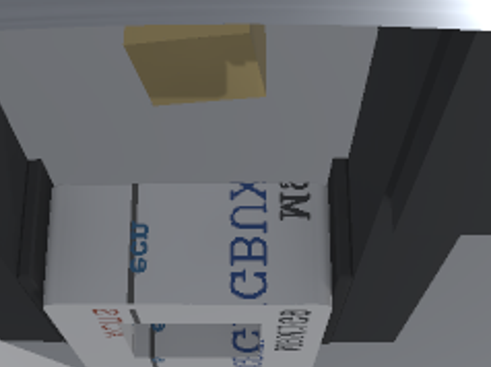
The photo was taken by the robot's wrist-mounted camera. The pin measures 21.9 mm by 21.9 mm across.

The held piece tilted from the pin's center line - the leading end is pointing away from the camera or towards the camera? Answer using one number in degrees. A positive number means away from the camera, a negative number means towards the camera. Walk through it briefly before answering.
Leading end at [195, 233]
20 mm back along its center line: [193, 340]
If it were straight, that would be at [193, 340]
The difference has a component of 0.0 px away from the camera
At about 1.44 px/mm, that's 0.0 / 1.44 = 0.0 mm
Its rear end leans asin(0.0 / 20) = 0° that way
Final answer: 0

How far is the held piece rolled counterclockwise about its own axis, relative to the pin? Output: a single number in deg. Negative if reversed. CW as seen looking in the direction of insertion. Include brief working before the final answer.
Across its leading end, its midline runs from [73, 234] to [318, 233]
Matched to the pin, that would run from [78, 240] to [318, 226]
So it's rolled about 9° clockwise
Final answer: -9

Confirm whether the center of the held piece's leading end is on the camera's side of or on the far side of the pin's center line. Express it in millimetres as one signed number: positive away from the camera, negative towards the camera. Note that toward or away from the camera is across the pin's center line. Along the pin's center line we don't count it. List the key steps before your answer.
Leading end at [195, 233], pin at [198, 71]
Gap along the axis ≈ 26.1 mm
Pushed straight on, it lands at [197, 107]
Its miss has a component of 35.4 px away from the camera
Scale that way ≈ 2.7 px/mm
Offset = 35.4 / 2.7 = 13.1 mm
Final answer: 13.1

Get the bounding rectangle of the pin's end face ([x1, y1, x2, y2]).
[123, 33, 266, 106]

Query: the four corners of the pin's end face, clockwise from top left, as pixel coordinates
[123, 45], [249, 33], [266, 96], [153, 106]

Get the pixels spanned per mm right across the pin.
5.6

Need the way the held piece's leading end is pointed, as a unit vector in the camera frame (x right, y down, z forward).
[0.00, -0.95, 0.30]

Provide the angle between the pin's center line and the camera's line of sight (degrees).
58

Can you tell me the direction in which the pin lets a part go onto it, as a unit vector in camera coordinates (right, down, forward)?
[0.00, -0.95, 0.30]

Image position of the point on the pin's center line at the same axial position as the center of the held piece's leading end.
[194, 204]
